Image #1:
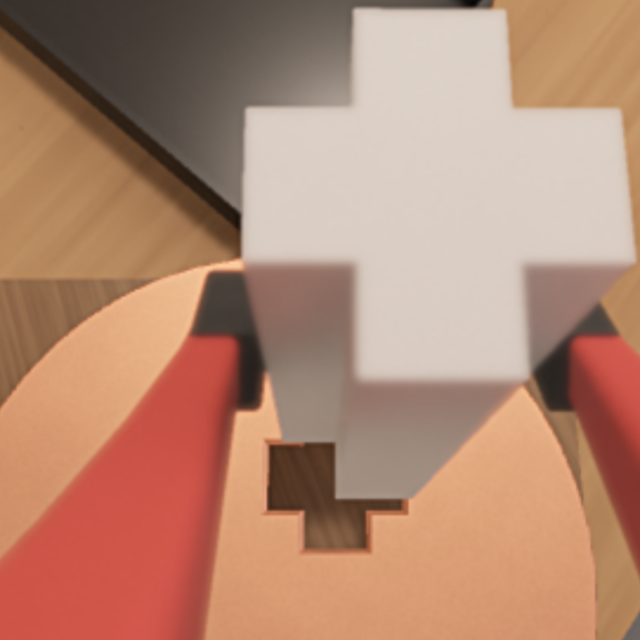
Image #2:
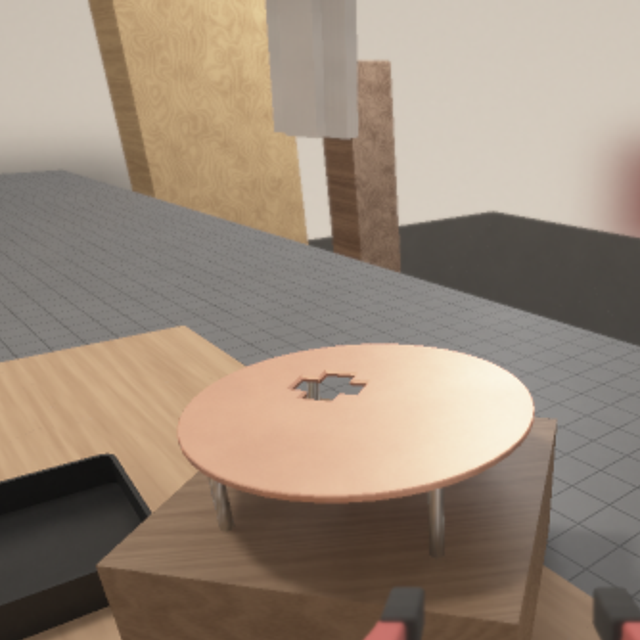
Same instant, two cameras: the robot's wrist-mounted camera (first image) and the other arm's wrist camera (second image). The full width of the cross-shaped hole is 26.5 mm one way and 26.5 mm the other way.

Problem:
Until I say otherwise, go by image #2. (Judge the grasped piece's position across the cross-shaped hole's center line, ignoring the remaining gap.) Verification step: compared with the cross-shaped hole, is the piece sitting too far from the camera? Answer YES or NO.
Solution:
YES
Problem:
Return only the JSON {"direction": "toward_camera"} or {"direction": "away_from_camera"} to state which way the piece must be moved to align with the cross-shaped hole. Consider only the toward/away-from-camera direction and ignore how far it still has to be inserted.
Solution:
{"direction": "toward_camera"}
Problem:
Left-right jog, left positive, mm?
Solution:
5.1 mm
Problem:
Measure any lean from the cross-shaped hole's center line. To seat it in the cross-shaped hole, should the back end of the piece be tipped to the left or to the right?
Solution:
left
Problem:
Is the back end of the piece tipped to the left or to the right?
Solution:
right
